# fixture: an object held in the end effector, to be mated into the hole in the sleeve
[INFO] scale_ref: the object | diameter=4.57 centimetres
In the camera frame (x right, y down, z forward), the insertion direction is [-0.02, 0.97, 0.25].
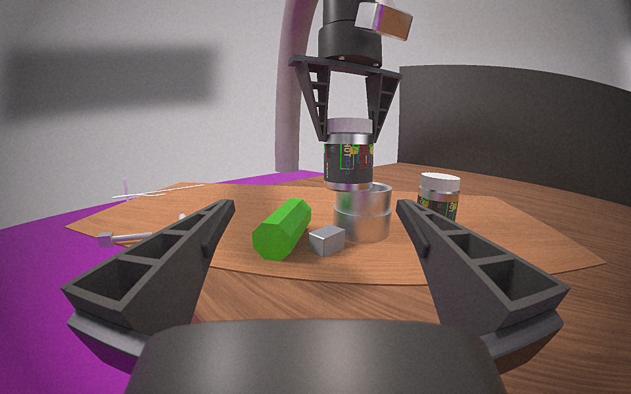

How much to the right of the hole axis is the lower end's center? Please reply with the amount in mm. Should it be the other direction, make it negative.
-16
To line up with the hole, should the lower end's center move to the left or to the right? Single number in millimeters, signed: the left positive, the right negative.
-16
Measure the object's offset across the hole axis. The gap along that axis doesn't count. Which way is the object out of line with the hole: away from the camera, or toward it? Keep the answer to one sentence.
It is out of line toward the camera.
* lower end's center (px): (348, 187)
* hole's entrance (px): (364, 185)
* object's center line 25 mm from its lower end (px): (348, 161)
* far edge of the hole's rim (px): (363, 181)
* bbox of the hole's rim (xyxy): [340, 181, 387, 191]
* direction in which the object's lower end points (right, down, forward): [0.01, 0.98, 0.22]
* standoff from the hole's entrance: 1 mm
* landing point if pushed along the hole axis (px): (348, 188)
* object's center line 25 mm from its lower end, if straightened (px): (349, 161)
